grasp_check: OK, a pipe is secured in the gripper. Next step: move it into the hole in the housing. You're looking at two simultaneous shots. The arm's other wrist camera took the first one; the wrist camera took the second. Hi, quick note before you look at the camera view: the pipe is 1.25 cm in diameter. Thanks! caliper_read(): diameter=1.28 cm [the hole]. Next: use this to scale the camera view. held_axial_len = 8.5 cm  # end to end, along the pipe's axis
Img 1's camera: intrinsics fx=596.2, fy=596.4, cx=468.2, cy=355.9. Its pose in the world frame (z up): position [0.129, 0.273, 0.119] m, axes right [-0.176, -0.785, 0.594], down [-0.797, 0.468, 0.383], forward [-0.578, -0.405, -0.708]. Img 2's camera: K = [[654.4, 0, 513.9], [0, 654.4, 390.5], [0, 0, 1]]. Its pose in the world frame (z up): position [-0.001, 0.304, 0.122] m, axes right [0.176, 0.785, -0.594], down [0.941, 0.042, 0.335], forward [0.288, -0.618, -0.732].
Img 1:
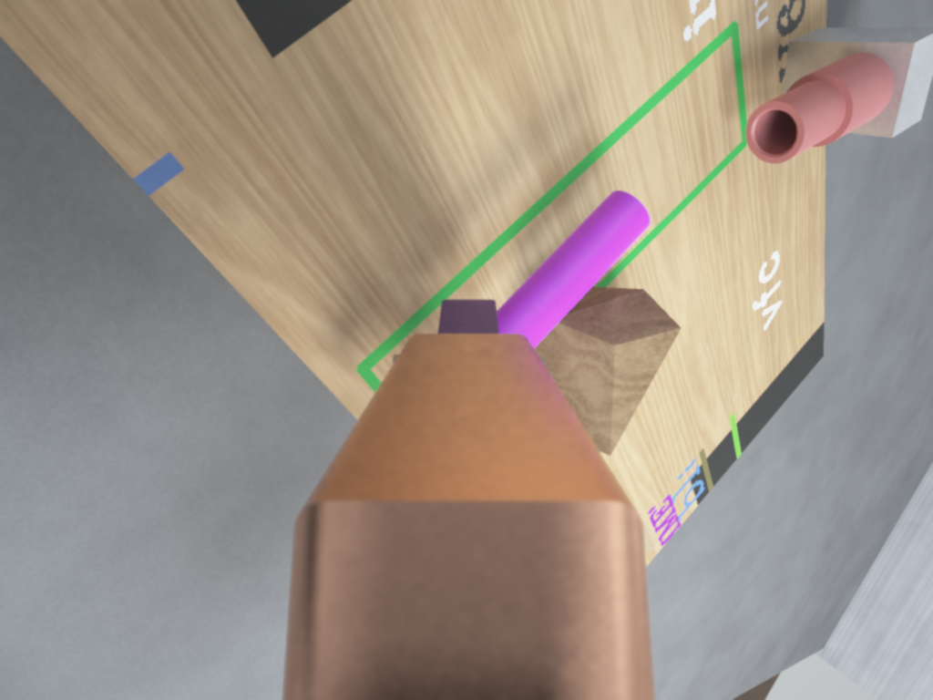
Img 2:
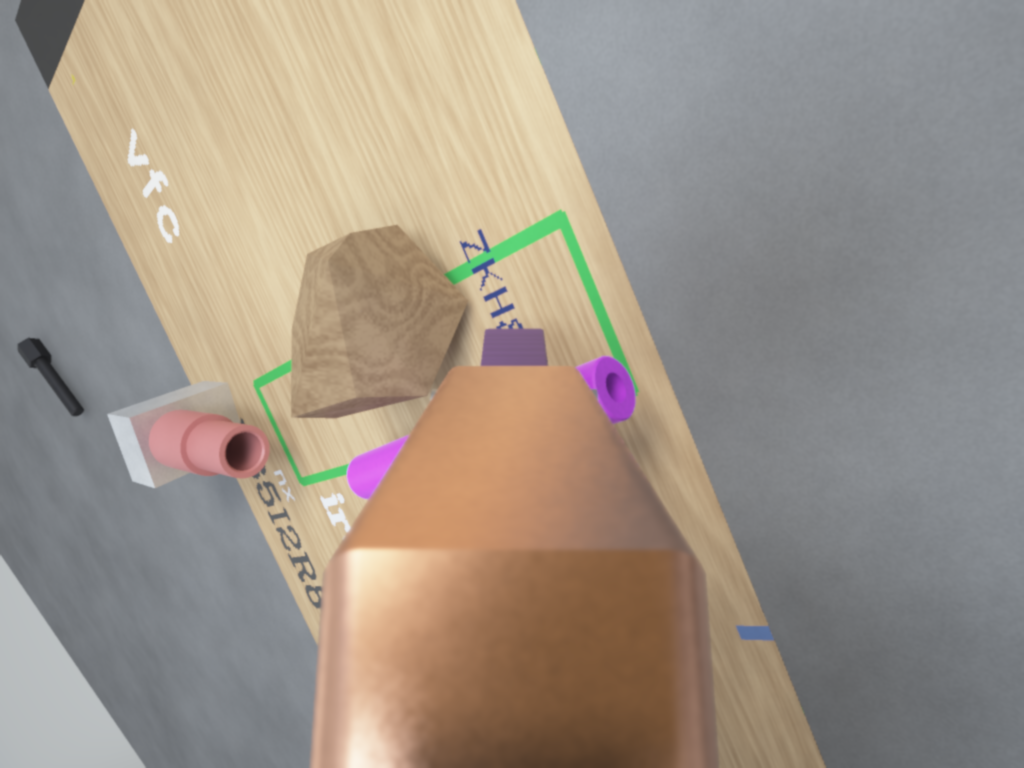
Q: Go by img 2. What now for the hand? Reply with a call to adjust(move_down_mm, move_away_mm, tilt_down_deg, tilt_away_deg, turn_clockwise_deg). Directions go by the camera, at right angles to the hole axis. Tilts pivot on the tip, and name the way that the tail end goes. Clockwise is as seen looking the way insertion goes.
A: adjust(-0.1, 0.0, 17, 11, 0)

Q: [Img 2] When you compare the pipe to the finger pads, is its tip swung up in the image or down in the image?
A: down

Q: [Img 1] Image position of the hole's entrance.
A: [773, 133]

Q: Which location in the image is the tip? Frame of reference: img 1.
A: [629, 210]

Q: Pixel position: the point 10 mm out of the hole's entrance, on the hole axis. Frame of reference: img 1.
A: [753, 144]

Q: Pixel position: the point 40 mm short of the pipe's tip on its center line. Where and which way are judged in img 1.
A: [521, 323]

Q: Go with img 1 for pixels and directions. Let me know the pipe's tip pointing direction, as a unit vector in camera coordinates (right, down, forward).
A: [0.68, -0.71, 0.18]

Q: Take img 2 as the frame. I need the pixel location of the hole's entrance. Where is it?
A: [245, 451]

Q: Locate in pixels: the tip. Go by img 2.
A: [367, 476]

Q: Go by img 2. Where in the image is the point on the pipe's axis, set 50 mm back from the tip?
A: [489, 432]

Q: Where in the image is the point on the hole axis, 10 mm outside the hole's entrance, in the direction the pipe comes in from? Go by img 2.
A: [261, 455]

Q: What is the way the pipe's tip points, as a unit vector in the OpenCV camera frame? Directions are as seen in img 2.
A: [-0.68, 0.28, 0.67]

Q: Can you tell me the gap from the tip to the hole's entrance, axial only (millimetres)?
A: 62.2 mm

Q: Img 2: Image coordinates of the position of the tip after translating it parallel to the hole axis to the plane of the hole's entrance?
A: [245, 451]

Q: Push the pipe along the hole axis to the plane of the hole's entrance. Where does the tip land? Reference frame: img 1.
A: [774, 133]
